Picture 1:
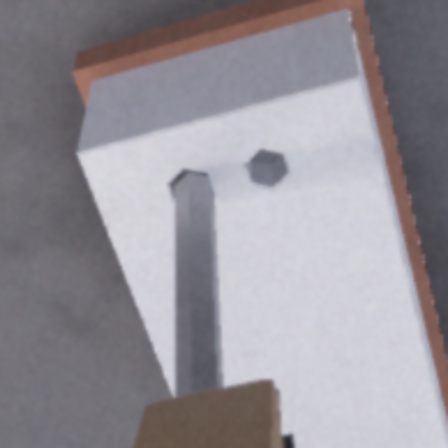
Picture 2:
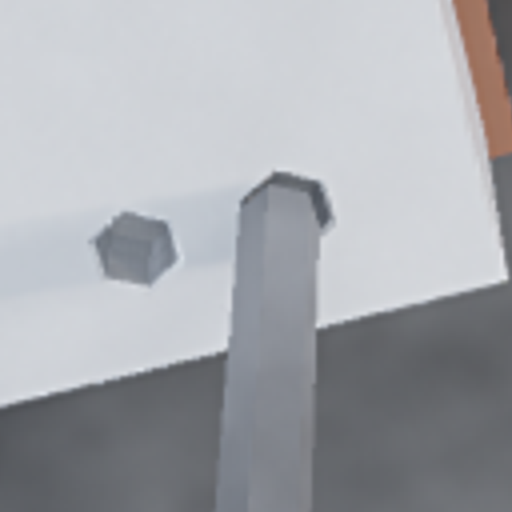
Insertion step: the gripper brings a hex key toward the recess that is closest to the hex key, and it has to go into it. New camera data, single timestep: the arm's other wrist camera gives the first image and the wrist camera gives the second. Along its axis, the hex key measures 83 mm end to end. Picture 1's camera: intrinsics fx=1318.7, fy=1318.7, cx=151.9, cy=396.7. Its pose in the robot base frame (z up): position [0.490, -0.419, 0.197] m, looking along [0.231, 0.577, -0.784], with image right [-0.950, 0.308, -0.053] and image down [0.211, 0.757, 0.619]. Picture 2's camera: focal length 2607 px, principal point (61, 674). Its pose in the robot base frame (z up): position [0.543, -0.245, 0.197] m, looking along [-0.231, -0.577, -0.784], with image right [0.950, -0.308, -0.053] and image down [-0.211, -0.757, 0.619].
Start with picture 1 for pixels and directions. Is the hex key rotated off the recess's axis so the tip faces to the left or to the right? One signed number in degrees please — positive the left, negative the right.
+2
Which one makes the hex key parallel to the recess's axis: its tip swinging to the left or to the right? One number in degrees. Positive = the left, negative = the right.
-2
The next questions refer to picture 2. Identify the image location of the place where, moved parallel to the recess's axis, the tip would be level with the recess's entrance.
(279, 215)
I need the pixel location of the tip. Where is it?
(279, 217)
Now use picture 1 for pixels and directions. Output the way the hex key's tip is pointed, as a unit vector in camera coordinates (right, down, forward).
[0.01, -0.60, 0.80]
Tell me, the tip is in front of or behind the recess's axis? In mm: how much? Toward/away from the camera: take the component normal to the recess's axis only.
In front, 0.2 mm
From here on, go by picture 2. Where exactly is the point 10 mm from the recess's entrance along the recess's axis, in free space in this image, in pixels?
(290, 283)
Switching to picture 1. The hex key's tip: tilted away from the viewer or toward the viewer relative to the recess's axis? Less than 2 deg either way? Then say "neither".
neither
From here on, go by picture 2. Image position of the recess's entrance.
(287, 213)
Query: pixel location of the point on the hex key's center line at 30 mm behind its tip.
(266, 457)
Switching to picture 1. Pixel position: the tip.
(194, 189)
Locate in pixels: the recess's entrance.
(190, 189)
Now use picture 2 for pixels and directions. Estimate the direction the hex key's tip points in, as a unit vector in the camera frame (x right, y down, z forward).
[0.09, -0.63, 0.77]
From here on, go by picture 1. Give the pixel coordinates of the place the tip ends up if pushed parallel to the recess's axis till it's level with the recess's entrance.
(194, 188)
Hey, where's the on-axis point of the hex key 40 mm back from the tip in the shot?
(198, 350)
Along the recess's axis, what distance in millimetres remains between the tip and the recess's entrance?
0.3 mm
